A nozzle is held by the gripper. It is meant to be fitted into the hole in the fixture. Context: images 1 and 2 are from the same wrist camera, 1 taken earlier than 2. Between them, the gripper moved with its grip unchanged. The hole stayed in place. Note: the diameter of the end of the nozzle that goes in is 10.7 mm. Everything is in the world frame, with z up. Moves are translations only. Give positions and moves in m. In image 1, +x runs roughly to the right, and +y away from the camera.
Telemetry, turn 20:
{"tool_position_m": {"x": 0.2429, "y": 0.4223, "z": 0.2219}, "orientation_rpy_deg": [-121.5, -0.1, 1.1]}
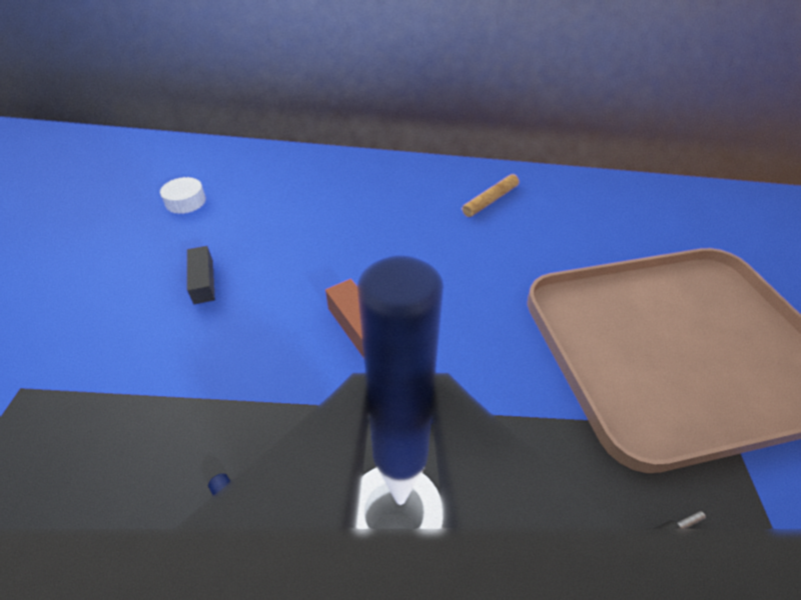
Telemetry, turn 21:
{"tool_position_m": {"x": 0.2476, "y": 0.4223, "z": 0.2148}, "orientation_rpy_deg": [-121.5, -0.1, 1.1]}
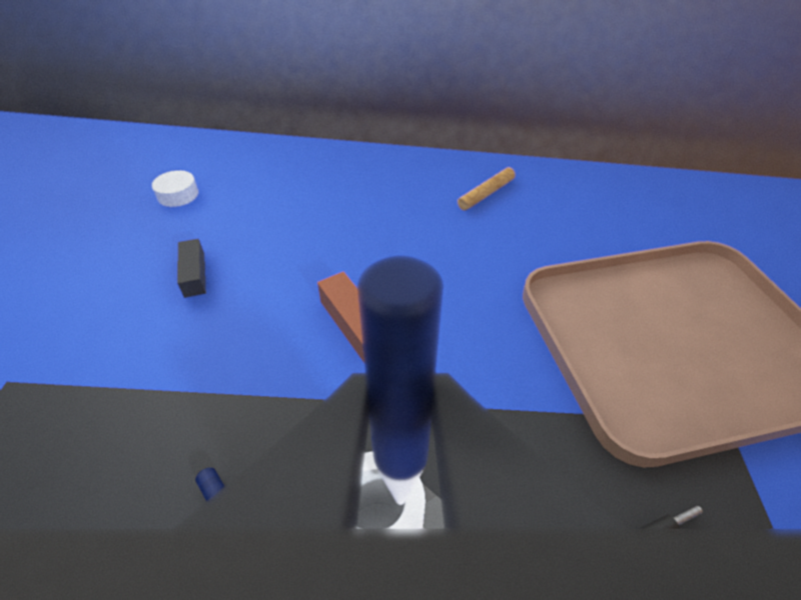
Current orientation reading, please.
[-121.5, -0.1, 1.1]
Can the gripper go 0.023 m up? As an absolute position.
{"x": 0.2476, "y": 0.4223, "z": 0.2378}
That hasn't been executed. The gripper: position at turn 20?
{"x": 0.2429, "y": 0.4223, "z": 0.2219}
